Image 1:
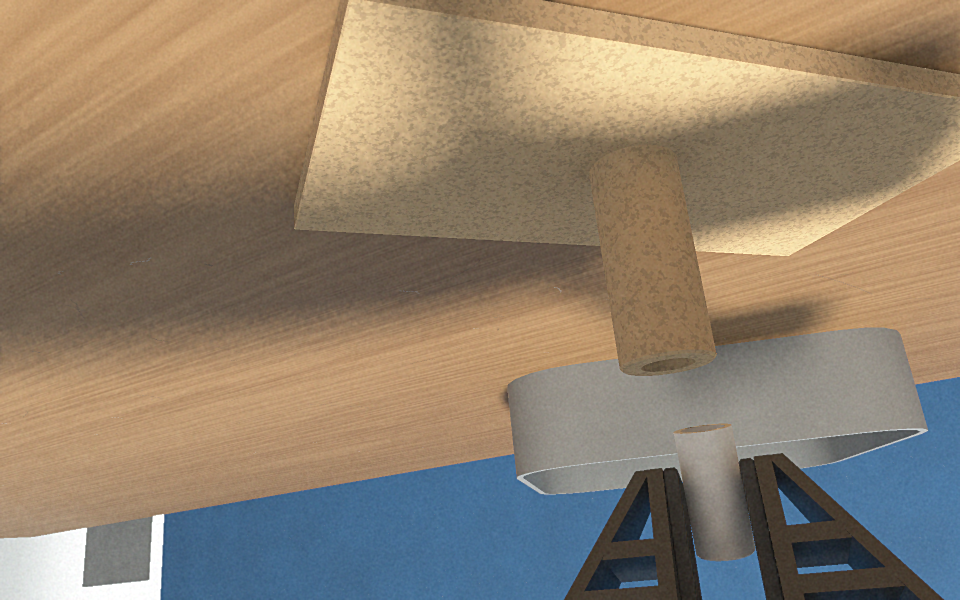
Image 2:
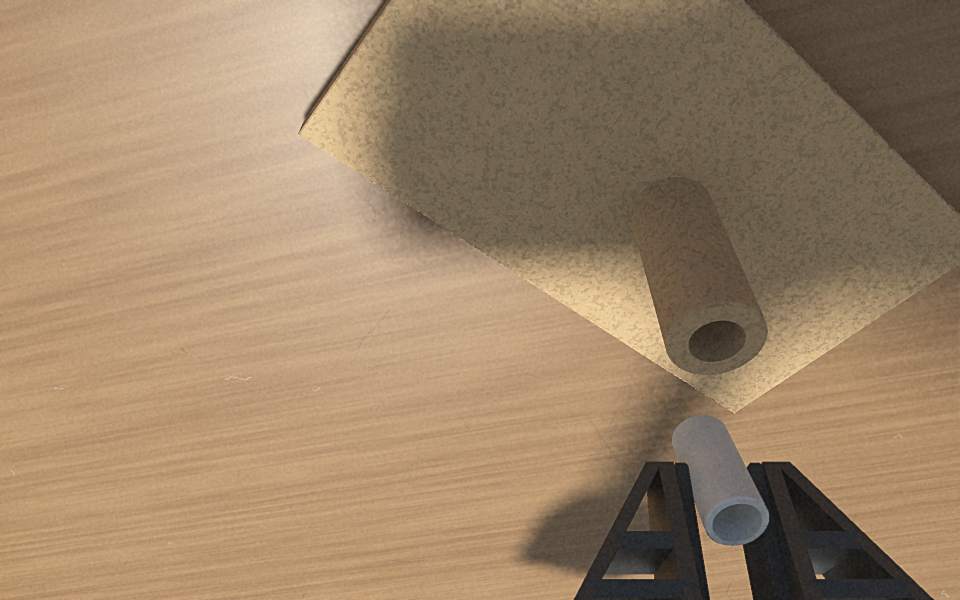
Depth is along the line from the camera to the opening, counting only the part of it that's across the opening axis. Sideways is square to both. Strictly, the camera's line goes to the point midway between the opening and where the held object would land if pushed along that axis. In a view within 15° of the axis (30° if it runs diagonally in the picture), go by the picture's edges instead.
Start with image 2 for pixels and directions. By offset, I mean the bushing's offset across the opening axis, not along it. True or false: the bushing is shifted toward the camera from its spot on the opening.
False
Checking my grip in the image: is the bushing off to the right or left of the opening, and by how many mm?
Left, 6.1 mm
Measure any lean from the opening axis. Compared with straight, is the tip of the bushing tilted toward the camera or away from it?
The tip is tilted 13° away from the camera.
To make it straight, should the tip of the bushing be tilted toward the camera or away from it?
The tip should be tilted 13° toward the camera.
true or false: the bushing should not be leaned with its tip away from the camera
true
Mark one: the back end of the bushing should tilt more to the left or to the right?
left
